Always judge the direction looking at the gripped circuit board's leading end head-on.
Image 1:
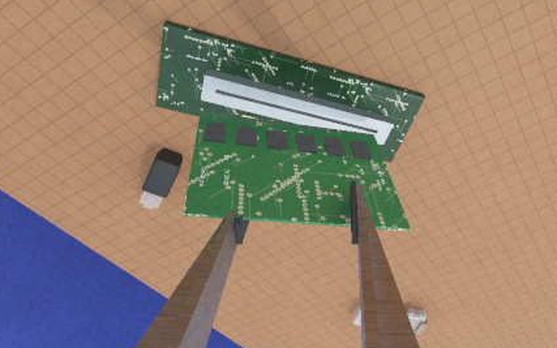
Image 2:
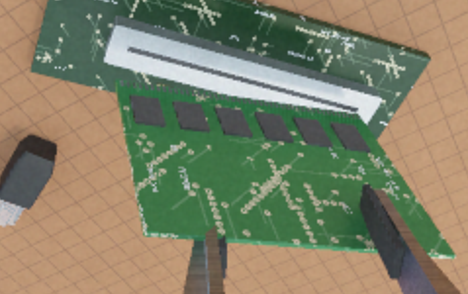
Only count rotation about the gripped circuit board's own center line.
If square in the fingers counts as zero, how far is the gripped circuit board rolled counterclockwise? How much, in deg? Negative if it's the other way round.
15
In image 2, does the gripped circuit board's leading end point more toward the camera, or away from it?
away
